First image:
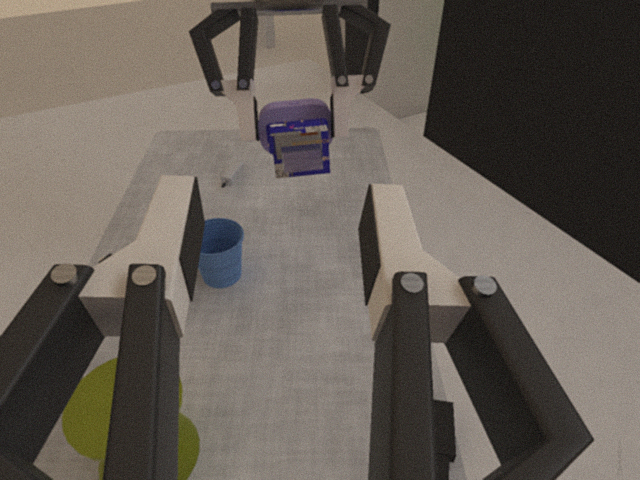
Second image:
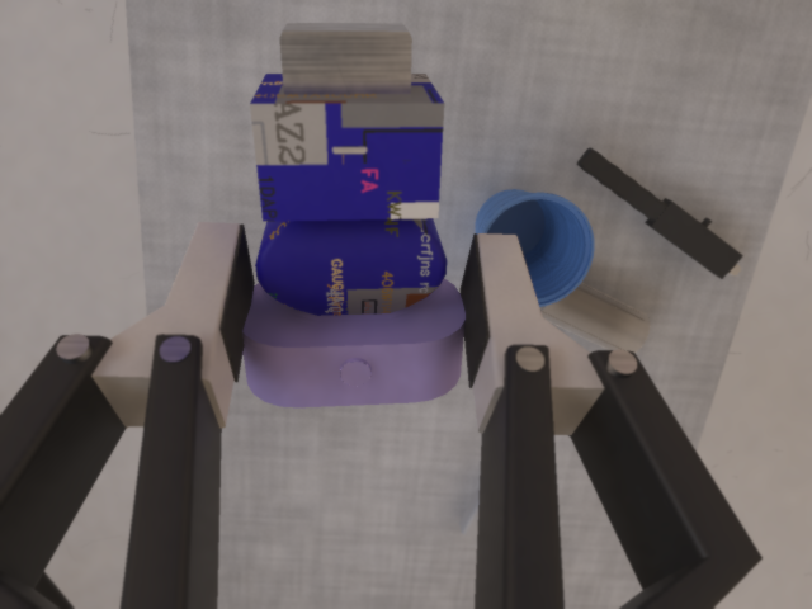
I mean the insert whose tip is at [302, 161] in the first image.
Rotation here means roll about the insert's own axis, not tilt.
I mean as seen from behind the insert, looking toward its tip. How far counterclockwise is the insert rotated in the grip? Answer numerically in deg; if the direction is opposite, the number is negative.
-3
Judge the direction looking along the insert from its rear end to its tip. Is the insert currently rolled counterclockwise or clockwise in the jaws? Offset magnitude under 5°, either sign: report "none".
none
